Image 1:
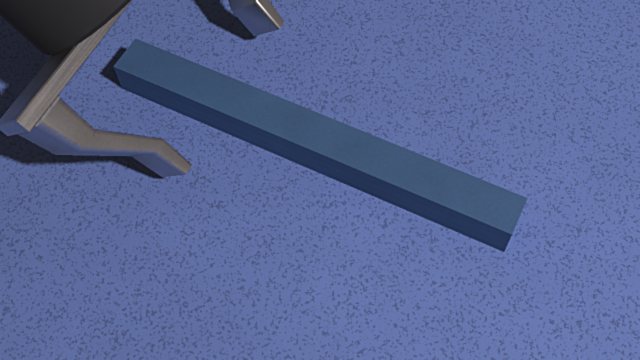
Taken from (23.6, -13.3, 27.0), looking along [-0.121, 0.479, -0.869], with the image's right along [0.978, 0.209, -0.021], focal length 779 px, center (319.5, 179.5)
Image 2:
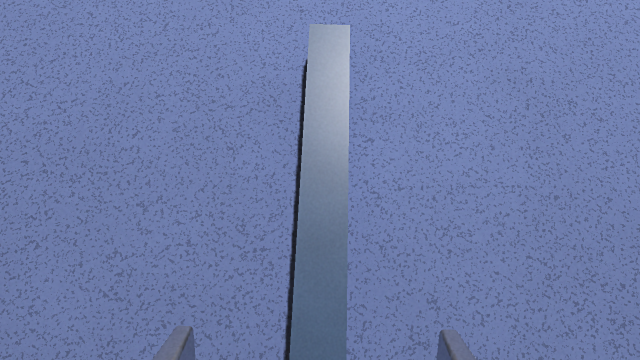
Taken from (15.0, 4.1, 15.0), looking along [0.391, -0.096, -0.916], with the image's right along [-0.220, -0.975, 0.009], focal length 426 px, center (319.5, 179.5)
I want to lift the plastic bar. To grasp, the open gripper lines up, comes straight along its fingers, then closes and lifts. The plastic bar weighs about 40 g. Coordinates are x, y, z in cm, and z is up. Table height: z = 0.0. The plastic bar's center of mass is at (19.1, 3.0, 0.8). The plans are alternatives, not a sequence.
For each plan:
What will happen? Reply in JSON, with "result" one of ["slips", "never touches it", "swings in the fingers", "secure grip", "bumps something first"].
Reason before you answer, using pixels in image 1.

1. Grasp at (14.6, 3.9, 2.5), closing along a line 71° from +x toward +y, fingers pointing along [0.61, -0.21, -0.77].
Open fingertips: (144, 143) and (251, 16)
Their height above the table: 2.5 cm
Way in: clear.
Between the pads: nothing. They close 0.4 cm short of it.
Answer: {"result": "never touches it"}

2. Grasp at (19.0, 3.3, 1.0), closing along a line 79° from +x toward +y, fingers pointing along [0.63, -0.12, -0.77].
Open fingertips: (269, 201) and (341, 60)
Their height above the table: 1.0 cm
Way in: clear.
The fingers overlap it by 1.4 cm from their tips.
Width at the pads: 1.6 cm
Once gripped, the pads press on it head-on.
Weight: about 40 g
Center of mass: (309, 139)
The pads can hold that.
Answer: {"result": "secure grip"}
